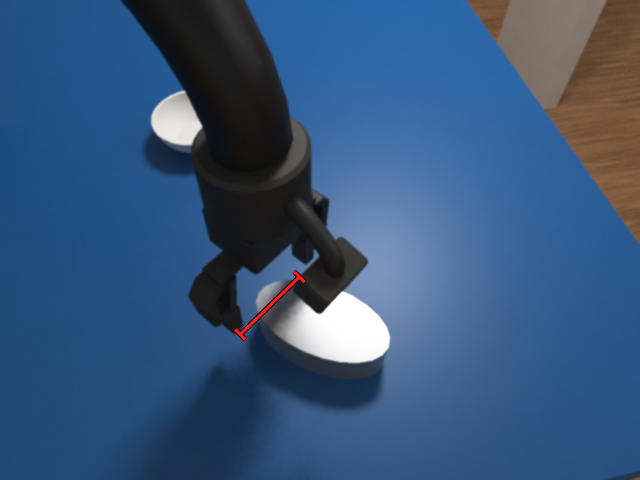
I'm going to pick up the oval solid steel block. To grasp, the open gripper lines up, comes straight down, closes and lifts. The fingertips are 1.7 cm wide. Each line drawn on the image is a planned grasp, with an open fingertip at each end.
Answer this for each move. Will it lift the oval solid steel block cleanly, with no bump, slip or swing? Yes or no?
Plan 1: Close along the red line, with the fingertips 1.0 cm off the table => No
